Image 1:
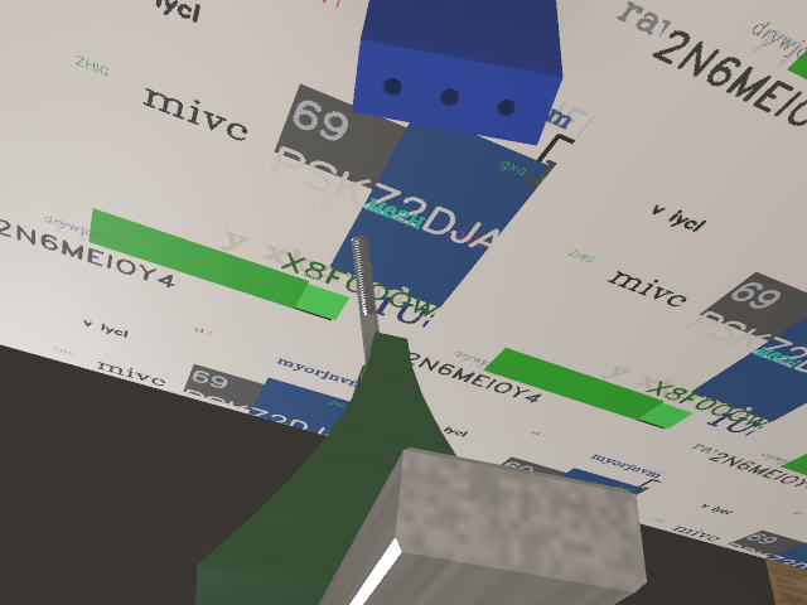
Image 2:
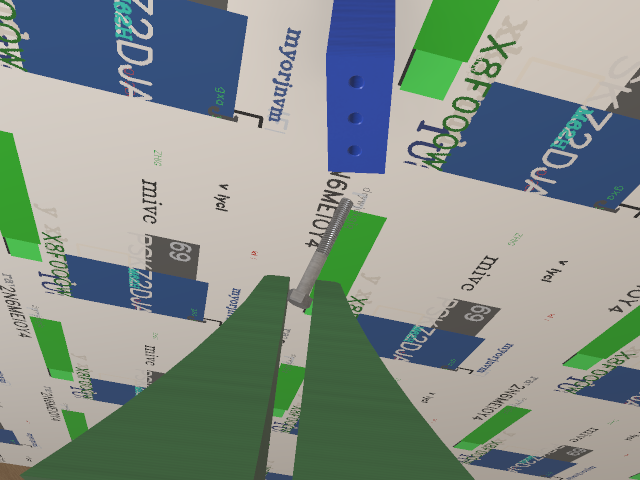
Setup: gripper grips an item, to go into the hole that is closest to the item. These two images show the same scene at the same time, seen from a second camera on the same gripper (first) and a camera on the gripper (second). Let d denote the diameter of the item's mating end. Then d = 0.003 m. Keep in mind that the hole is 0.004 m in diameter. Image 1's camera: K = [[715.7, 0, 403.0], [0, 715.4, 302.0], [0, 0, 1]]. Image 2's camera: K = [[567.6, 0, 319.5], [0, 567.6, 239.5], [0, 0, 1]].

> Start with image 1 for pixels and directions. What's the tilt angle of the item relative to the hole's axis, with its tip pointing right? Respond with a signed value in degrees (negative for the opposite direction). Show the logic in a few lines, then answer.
Tip at [359, 239]
10 mm back along its center line: [366, 294]
If it were straight, that would be at [351, 283]
The difference has a component of 16.0 px right
At about 6.06 px/mm, that's 16.0 / 6.06 = 2.6 mm
Its rear end leans asin(2.6 / 10) = 15° that way, so its tip points left
=> -15
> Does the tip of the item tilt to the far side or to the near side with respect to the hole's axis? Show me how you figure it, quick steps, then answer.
If it were straight, the item would be seen about 47° from end-on
It's seen about 69° from end-on
Its rear end leans 69 - 47 = 22° to the far side, so its tip points to the near side
=> near side
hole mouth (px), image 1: [392, 87]
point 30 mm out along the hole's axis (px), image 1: [377, 183]
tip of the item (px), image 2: [347, 201]
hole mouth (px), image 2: [356, 82]
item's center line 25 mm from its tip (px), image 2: [297, 302]
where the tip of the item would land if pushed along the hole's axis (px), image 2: [357, 78]
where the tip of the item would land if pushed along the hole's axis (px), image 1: [386, 85]
